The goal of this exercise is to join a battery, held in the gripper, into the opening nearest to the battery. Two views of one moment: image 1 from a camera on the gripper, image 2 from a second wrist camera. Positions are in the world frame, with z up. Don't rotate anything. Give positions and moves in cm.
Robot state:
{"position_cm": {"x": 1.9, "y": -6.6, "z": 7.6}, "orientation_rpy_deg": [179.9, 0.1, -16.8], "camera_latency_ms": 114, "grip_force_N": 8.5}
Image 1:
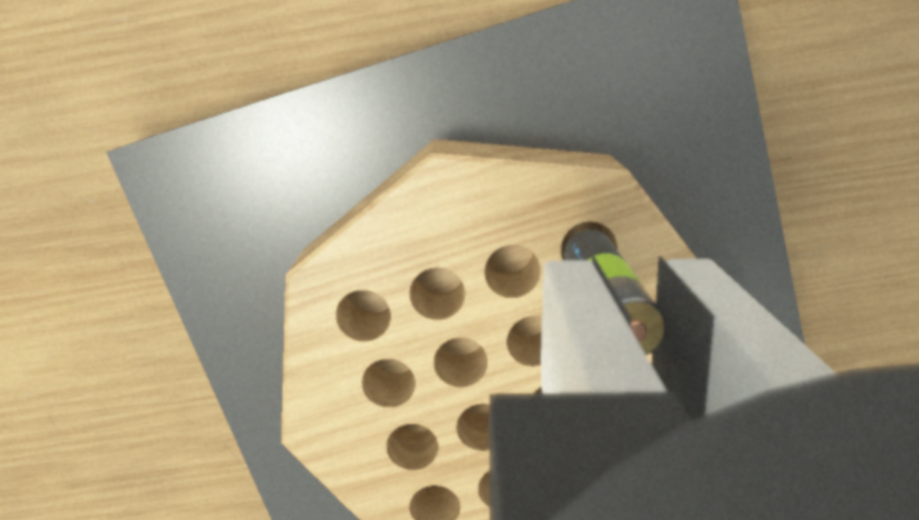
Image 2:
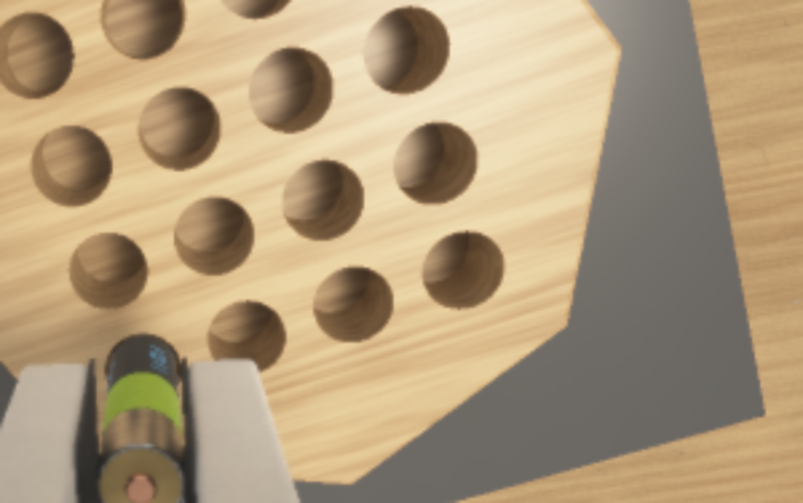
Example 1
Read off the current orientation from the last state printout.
[179.9, 0.1, -16.8]
